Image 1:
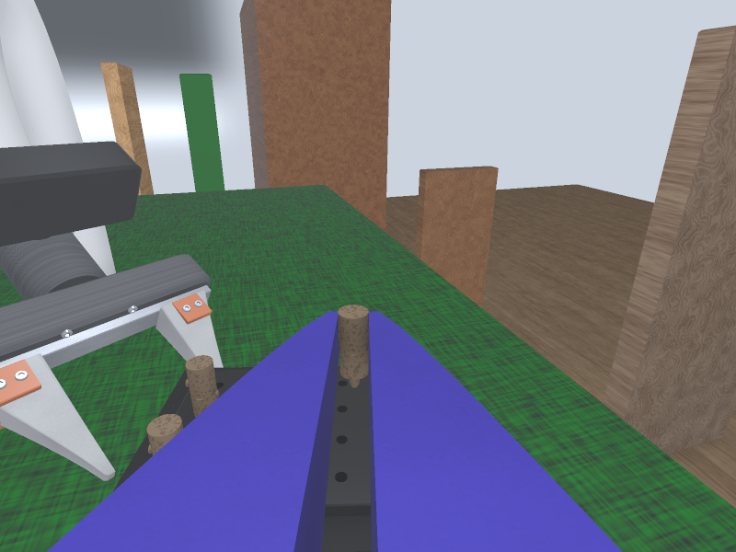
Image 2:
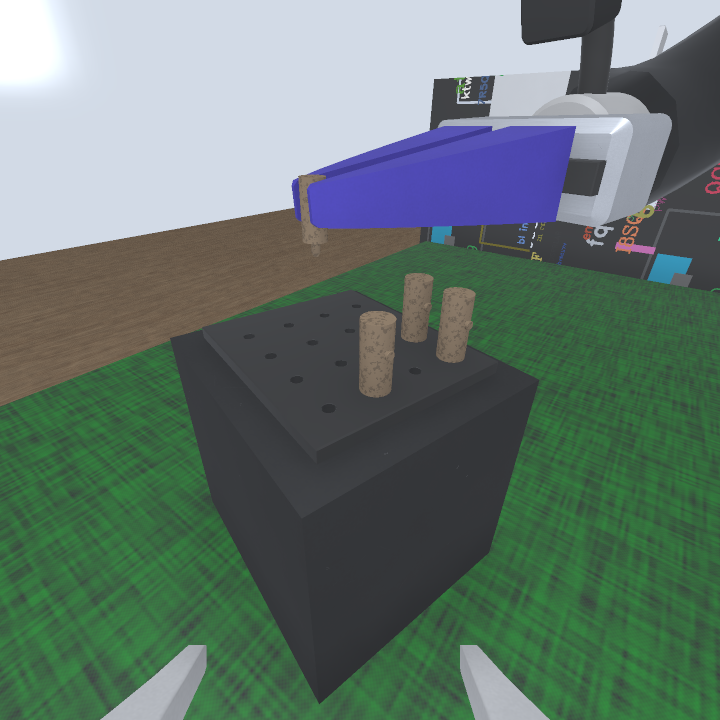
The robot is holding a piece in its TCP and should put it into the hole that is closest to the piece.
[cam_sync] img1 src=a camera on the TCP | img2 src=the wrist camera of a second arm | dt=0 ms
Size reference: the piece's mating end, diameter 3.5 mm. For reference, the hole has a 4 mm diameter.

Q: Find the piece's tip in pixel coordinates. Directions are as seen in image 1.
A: [354, 386]
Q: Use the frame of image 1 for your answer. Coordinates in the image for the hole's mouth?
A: [341, 439]
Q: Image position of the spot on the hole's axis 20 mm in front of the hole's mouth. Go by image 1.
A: [340, 393]
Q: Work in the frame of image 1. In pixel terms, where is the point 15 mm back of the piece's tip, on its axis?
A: [353, 347]
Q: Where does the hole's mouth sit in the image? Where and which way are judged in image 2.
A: [324, 315]
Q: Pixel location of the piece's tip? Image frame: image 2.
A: [316, 256]
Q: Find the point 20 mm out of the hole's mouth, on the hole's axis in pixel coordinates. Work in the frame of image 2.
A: [322, 266]
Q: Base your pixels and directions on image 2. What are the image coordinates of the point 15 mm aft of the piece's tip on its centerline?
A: [314, 215]
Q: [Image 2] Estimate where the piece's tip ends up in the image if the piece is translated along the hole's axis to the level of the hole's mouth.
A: [318, 311]
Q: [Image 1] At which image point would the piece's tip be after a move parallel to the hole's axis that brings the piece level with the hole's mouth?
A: [354, 439]
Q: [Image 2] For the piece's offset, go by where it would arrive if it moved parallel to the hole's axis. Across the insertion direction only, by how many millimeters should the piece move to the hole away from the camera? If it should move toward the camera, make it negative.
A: -4.0 mm
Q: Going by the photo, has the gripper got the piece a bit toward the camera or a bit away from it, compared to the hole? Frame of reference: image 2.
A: A bit away from the camera, 4.0 mm.
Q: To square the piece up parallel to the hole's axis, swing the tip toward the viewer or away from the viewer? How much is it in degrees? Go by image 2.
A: 1° toward
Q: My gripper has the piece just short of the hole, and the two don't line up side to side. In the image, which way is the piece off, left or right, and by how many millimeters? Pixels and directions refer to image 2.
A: Left, 2.4 mm
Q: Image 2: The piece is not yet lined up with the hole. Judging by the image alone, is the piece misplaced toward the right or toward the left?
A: Toward the left
